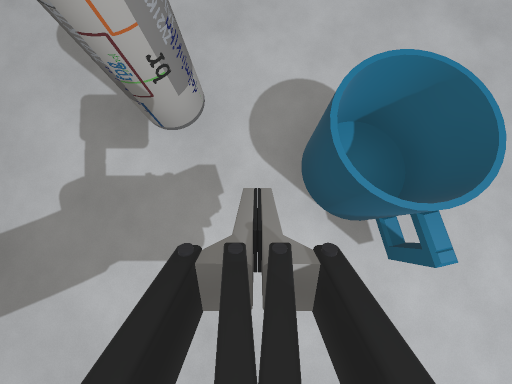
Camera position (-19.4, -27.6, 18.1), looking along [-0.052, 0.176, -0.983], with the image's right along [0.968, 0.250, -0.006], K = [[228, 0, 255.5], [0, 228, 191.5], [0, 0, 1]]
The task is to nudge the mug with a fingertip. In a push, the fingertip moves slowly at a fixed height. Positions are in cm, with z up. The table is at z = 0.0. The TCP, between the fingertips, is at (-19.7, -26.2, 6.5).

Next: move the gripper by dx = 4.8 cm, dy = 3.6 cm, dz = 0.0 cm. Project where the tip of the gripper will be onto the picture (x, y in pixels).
(361, 163)

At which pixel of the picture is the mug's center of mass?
(374, 163)

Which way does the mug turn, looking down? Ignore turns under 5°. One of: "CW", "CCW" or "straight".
straight

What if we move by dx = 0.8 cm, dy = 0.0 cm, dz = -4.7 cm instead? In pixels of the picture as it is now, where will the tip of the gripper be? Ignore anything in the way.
(268, 217)

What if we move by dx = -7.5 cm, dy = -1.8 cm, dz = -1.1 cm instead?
(120, 206)

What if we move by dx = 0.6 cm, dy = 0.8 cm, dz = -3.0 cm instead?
(269, 203)

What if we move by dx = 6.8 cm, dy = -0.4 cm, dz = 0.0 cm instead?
(389, 247)

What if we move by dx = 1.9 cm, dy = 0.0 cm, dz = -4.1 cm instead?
(283, 220)

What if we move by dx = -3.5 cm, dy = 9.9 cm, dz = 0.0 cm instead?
(242, 32)

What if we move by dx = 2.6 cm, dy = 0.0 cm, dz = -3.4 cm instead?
(296, 222)
